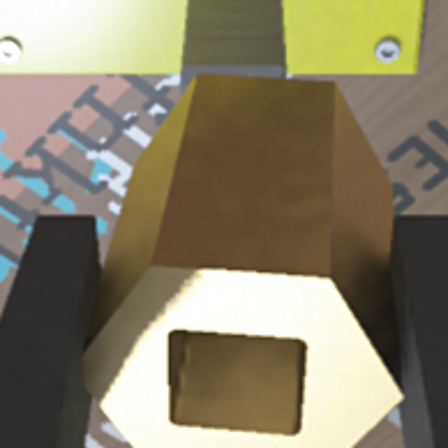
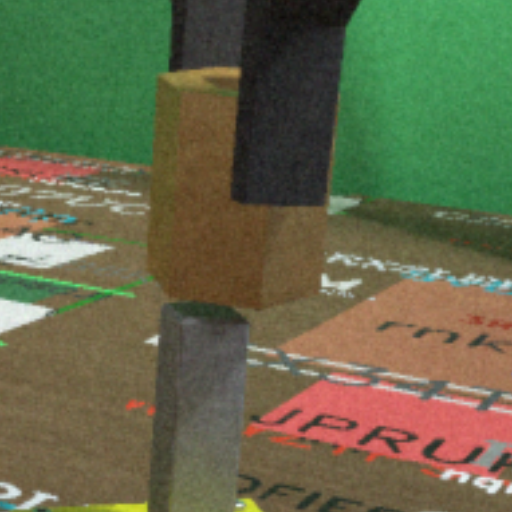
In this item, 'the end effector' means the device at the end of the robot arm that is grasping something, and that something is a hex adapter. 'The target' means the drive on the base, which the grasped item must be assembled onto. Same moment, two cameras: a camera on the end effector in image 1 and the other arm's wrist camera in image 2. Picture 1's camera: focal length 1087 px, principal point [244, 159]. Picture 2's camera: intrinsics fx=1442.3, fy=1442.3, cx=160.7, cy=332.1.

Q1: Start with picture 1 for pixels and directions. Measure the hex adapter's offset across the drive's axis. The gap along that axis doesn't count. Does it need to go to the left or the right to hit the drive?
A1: left
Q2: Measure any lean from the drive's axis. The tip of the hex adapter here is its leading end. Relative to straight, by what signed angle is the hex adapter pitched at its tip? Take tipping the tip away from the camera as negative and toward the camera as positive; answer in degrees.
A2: -2°
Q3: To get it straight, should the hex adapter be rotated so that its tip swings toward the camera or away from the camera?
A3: Toward the camera
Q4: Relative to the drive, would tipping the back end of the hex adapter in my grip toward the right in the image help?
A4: Yes
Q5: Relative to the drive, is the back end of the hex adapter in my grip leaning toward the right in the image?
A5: No
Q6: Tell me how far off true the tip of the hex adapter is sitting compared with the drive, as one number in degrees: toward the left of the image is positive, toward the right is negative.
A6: -5°
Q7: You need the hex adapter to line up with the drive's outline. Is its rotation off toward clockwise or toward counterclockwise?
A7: It's off toward clockwise.
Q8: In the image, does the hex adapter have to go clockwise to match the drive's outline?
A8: No.
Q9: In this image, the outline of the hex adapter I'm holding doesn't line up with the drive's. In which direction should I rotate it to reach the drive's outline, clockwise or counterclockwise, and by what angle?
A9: Counterclockwise, 2°.
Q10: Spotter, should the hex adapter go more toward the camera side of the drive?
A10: Yes
